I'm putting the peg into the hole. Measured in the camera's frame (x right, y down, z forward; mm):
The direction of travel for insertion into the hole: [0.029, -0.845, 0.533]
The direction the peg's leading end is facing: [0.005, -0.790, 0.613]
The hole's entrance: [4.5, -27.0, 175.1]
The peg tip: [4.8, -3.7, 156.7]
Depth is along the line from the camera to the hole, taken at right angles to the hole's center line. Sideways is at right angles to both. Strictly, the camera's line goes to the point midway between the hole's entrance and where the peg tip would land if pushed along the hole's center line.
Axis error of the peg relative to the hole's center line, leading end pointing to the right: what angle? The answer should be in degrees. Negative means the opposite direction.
-1

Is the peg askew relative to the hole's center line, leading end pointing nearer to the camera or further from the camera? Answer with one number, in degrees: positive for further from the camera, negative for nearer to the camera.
6

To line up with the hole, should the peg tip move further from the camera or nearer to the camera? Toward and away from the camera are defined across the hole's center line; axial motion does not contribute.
Further

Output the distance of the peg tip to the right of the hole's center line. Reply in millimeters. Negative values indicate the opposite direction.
1
